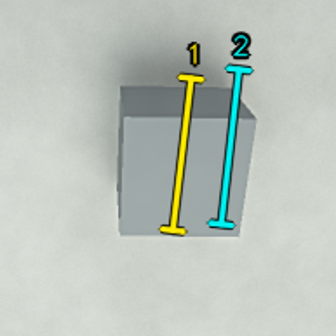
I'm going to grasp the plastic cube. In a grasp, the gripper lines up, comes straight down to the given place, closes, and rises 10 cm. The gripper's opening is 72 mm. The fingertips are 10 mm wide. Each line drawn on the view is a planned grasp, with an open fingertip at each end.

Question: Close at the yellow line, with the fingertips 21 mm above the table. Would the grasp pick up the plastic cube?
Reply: Yes
